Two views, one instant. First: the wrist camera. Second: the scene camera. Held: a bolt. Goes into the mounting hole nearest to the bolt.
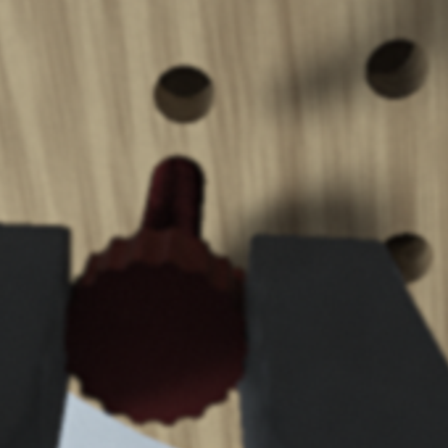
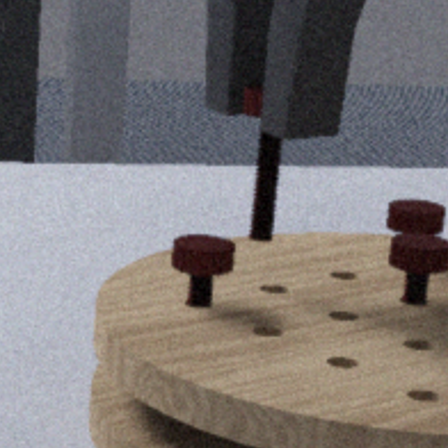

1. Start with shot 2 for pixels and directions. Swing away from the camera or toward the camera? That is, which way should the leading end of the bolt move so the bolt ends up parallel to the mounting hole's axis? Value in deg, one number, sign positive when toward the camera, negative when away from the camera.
-3
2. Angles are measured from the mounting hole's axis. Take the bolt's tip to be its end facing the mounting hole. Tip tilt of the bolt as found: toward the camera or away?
As found, the tip is tilted 3° toward the camera.
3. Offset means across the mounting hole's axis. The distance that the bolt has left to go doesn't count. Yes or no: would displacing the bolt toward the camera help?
No
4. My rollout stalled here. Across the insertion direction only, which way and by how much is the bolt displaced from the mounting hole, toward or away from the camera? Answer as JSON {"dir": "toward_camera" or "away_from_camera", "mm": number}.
{"dir": "toward_camera", "mm": 2.2}
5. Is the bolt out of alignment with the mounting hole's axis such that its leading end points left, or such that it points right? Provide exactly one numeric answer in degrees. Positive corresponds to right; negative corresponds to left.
-1
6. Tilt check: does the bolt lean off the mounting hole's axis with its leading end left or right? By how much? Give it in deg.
left, 1 degree
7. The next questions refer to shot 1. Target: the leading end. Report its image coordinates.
(178, 180)
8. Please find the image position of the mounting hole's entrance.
(184, 94)
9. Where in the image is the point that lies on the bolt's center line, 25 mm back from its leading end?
(158, 314)
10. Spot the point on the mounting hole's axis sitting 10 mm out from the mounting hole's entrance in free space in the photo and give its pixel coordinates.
(183, 133)
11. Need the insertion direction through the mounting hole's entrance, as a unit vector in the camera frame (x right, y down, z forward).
[0.04, -0.44, 0.90]
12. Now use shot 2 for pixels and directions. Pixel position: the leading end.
(260, 239)
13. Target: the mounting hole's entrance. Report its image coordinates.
(273, 289)
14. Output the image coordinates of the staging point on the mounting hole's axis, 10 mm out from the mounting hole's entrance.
(278, 240)
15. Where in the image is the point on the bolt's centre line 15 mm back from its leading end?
(268, 163)
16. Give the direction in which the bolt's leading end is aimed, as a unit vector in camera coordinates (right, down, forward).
[-0.07, 0.94, 0.35]
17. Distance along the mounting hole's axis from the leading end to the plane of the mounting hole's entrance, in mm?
10.6 mm
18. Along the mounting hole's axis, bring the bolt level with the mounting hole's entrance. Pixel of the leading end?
(255, 290)
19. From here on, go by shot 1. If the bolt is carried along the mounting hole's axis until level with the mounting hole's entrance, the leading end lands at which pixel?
(179, 136)
